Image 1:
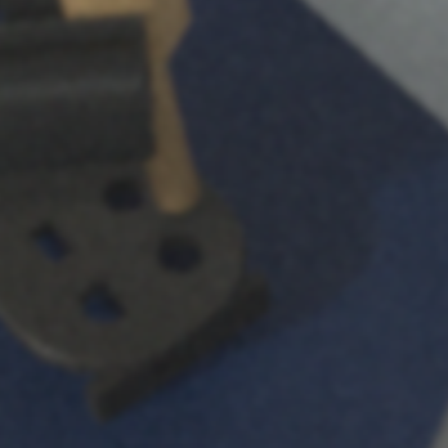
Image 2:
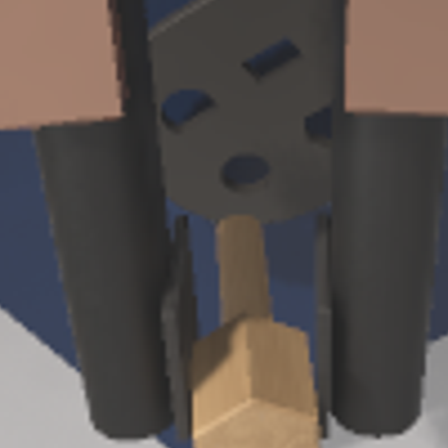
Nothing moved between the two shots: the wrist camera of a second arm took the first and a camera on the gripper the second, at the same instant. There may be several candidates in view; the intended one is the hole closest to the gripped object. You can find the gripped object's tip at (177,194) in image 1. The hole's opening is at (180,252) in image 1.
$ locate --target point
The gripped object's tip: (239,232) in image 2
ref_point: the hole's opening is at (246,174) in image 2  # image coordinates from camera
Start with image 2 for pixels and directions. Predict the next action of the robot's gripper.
Swing the gripped object's tail end 3 degrees left and 5 degrees away from the camera, pivoting on its leading end. Move the gripped object 0.7 mm right and 0.9 mm toward the camera. Then slide it straight in.
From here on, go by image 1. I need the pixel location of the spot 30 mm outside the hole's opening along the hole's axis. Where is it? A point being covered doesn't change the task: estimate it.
(163,137)
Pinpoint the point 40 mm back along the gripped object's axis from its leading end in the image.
(128,14)
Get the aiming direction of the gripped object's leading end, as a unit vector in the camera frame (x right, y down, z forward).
[0.08, 0.64, 0.76]
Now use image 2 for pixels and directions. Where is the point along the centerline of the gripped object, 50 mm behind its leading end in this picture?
(256,426)
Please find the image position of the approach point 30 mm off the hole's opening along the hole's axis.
(242,278)
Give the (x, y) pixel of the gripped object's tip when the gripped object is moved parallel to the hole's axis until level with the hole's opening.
(241,178)
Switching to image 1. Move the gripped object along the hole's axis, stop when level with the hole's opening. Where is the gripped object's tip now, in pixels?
(185,255)
